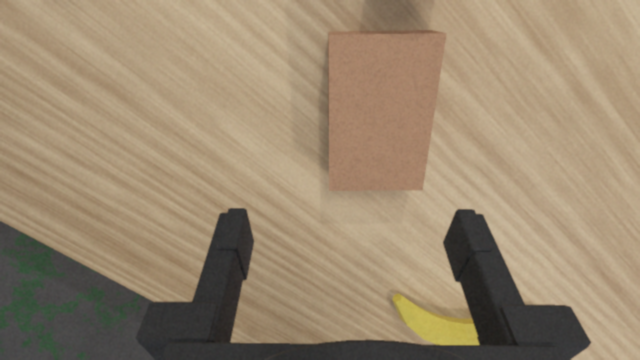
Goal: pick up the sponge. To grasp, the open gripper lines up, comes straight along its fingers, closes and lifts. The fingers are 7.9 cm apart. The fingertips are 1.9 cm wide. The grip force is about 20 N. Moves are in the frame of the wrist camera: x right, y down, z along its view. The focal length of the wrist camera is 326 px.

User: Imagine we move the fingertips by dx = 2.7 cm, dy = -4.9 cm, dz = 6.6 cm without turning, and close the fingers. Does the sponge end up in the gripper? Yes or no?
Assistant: Yes

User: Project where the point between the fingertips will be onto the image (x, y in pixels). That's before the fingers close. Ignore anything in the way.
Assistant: [383, 128]

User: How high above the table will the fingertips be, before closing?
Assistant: 2.5 cm
